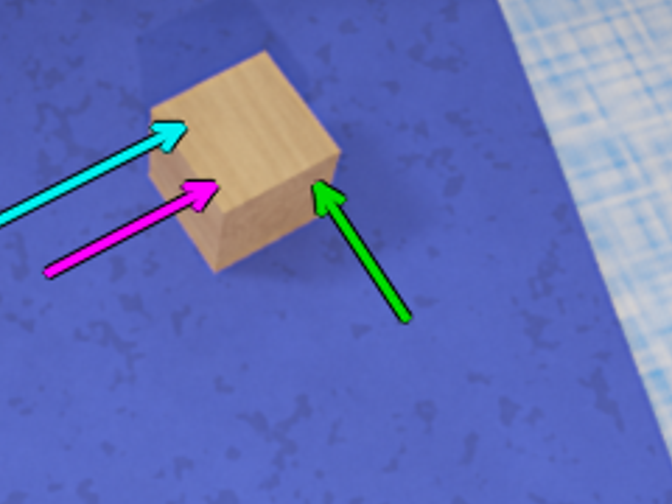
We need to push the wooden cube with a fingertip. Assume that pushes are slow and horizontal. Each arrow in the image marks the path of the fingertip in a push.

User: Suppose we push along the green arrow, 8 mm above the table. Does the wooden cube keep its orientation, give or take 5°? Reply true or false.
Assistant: false
